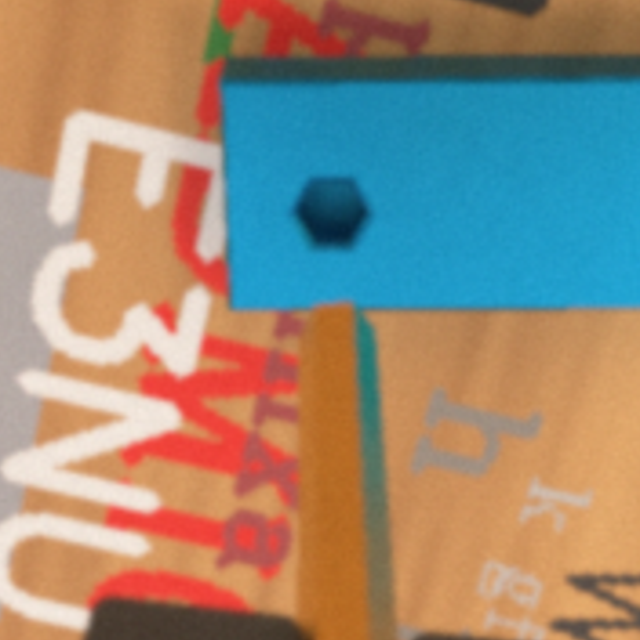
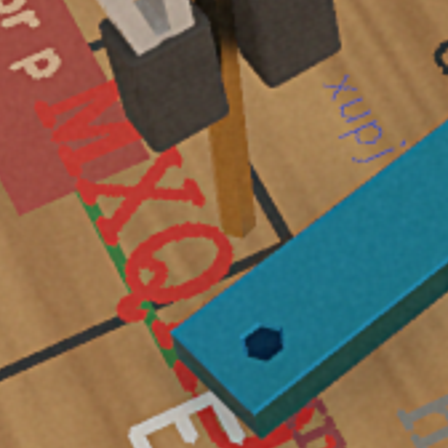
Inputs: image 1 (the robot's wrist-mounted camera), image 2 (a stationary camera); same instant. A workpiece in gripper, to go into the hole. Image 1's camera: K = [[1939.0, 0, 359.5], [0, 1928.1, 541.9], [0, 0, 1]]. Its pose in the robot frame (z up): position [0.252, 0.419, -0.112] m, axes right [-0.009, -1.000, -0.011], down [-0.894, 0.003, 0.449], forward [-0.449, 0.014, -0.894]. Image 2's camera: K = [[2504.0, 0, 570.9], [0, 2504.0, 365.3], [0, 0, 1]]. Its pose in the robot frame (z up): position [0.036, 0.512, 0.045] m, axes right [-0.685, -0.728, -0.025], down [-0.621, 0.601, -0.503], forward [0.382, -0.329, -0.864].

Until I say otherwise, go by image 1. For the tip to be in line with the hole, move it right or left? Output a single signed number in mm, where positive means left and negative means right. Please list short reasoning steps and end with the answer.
Tip at [337, 331], hole at [331, 215]
Gap along the axis ≈ 28.5 mm
Pushed straight in, it lands at [345, 206]
Its miss has a component of 12.9 px right
Scale that way ≈ 12.59 px/mm
Offset = 12.9 / 12.59 = 1.0 mm
So: +1.0
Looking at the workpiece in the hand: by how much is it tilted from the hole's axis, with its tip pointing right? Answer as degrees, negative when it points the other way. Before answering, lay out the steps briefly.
Tip at [337, 331]
30 mm back along its center line: [345, 572]
If it were straight, that would be at [325, 531]
The difference has a component of 23.0 px right
At about 18.97 px/mm, that's 23.0 / 18.97 = 1.2 mm
Its tail end leans asin(1.2 / 30) = 2° that way, so its tip points left
So: -2
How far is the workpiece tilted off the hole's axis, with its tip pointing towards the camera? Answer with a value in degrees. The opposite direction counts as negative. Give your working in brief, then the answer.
Tip at [337, 331]
30 mm back along its center line: [345, 572]
If it were straight, that would be at [325, 531]
The difference has a component of 40.5 px farther from the camera
At about 16.81 px/mm, that's 40.5 / 16.81 = 2.4 mm
Its tail end leans asin(2.4 / 30) = 5° that way, so its tip points closer to the camera
So: +5
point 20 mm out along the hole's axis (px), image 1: [324, 299]
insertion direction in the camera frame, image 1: [0.01, -0.45, 0.89]
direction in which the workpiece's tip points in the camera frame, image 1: [-0.02, -0.52, 0.85]
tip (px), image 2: [237, 223]
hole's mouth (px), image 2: [263, 341]
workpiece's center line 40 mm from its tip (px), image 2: [217, 50]
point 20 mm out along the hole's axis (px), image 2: [243, 266]
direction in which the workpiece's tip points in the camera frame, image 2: [-0.06, 0.47, 0.88]
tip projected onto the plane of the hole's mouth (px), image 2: [265, 333]
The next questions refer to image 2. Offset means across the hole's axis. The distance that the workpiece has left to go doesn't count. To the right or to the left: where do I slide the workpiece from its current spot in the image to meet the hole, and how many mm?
To the left, 0.6 mm
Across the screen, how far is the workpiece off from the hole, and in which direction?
0.6 mm to the right
